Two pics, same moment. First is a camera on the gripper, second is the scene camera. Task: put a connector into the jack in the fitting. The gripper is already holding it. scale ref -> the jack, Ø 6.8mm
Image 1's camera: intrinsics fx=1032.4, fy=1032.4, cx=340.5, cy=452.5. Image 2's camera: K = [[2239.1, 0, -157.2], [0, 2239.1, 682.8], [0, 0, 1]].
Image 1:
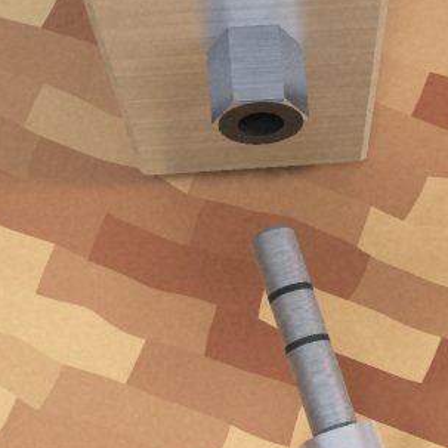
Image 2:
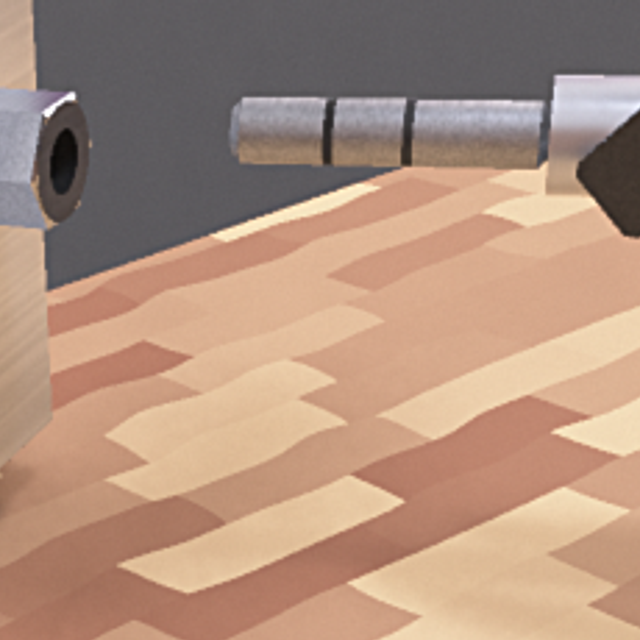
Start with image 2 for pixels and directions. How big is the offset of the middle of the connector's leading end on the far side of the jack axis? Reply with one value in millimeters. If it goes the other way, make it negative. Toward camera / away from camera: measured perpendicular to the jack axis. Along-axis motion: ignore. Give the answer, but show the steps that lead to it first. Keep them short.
Image 2: tip at (233, 130), jack at (63, 161)
Image 1: tip at (270, 232), jack at (260, 123)
Let g be the gap along the axis, d the offset away from image 2's camera, and s the offset downward in image 2
s ≈ -4.4 mm
In image 2 it looks 16.3 mm out along the axis: 0.91 g + 0.42 d = 16.3
In image 1 it looks 0.1 mm across the axis (right is positive): 0.94 d - 0.33 s = 0.1
Solving: g = 18.6 mm, d = -1.4 mm
Final answer: -1.4

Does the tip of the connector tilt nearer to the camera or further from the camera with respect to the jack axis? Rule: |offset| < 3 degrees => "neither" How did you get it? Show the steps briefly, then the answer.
If it were straight, the connector would be seen about 69° from end-on
It's seen about 82° from end-on
Its tail end leans 82 - 69 = 13° further from the camera, so its tip points nearer to the camera
Final answer: Nearer

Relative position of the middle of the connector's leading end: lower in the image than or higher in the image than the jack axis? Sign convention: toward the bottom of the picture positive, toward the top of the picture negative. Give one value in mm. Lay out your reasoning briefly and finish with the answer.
Tip at (233, 130), jack at (63, 161)
Gap along the axis ≈ 18.7 mm
Pushed straight in, it lands at (61, 117)
Its miss has a component of 43.8 px toward the top of the picture
Scale that way ≈ 9.97 px/mm
Offset = 43.8 / 9.97 = 4.4 mm
Final answer: -4.4

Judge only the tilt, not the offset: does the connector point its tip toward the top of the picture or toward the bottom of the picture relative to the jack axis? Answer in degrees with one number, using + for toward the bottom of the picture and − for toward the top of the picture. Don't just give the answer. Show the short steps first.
Tip at (233, 130)
30 mm back along its center line: (550, 135)
If it were straight, that would be at (539, 152)
The difference has a component of 18.0 px toward the top of the picture
At about 11.05 px/mm, that's 18.0 / 11.05 = 1.6 mm
Its tail end leans asin(1.6 / 30) = 3° that way, so its tip points toward the bottom of the picture
Final answer: 3
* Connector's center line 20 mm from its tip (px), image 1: (314, 366)
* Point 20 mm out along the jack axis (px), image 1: (271, 253)
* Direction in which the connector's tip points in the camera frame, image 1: [-0.31, -0.94, 0.14]
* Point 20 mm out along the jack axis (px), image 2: (245, 176)
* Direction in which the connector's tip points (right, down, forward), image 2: [-0.95, -0.09, 0.29]
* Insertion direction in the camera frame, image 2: [-0.86, -0.19, 0.47]
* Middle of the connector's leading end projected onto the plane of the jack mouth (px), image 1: (260, 107)

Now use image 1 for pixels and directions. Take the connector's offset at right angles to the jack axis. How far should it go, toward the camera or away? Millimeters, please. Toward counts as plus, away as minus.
-4.6 mm
